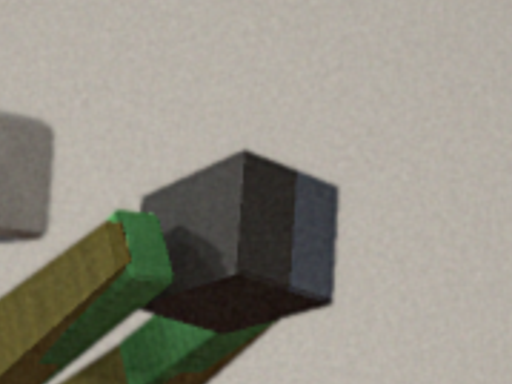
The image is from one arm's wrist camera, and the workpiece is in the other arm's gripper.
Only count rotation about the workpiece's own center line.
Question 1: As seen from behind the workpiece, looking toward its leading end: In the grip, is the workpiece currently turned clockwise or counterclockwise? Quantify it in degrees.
Counterclockwise, 9°

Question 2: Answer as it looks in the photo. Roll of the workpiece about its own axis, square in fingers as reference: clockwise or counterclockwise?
Clockwise

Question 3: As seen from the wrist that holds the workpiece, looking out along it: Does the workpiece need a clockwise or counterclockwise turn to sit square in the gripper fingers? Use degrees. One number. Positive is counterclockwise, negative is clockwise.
-9
